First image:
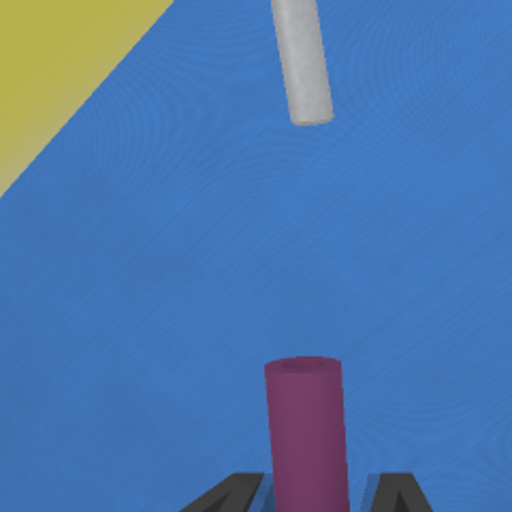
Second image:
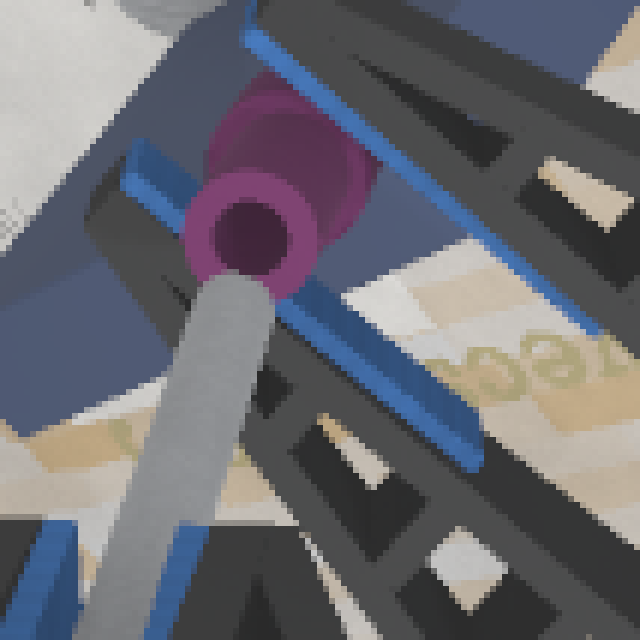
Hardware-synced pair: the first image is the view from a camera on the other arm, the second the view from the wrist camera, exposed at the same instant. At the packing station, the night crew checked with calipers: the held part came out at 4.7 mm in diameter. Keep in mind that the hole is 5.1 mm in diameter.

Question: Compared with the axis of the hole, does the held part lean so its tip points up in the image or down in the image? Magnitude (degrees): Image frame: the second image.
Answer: 7 deg up
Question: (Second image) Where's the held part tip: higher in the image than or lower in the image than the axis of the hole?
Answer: Higher
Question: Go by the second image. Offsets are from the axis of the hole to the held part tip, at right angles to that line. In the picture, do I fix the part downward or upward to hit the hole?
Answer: Fix it downward in the picture.
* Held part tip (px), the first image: (313,122)
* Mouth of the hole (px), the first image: (303,364)
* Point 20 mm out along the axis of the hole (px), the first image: (290,190)
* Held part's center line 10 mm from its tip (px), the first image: (297,24)
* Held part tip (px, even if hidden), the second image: (235,308)
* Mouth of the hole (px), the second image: (250,239)
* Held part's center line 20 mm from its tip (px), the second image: (190,443)
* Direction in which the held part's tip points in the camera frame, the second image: [0.05, -0.49, 0.87]
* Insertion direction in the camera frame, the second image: [0.05, -0.37, 0.93]
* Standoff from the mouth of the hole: 27.2 mm
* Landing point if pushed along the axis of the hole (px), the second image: (287,210)
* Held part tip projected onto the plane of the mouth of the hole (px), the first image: (328,365)
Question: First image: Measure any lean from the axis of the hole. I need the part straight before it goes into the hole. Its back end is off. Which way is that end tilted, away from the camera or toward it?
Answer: Toward the camera.
